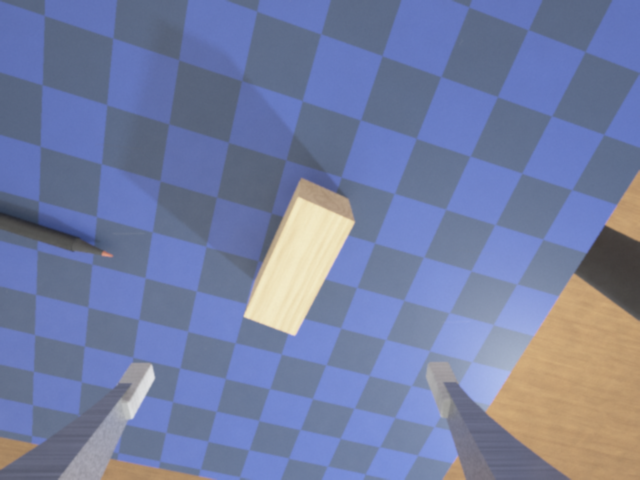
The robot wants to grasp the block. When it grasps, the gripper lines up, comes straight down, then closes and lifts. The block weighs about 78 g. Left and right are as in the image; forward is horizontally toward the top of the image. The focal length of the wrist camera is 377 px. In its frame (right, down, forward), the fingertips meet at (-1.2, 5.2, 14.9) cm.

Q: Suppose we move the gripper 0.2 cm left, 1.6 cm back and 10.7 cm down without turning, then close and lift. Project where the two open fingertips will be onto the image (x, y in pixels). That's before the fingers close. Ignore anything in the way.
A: (217, 276) and (377, 276)

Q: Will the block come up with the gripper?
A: Yes.

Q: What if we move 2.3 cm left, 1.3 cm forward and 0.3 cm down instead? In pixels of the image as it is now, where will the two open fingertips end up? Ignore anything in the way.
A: (93, 339) and (370, 339)

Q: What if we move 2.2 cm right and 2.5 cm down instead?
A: (223, 331) and (458, 330)

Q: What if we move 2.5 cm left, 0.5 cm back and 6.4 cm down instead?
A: (155, 297) and (349, 297)

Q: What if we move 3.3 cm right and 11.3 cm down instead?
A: (270, 252) and (430, 252)

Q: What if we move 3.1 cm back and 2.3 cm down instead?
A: (183, 387) and (406, 386)

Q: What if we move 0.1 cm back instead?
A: (154, 372) and (426, 371)

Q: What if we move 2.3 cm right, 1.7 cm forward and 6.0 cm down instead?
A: (238, 263) and (442, 263)
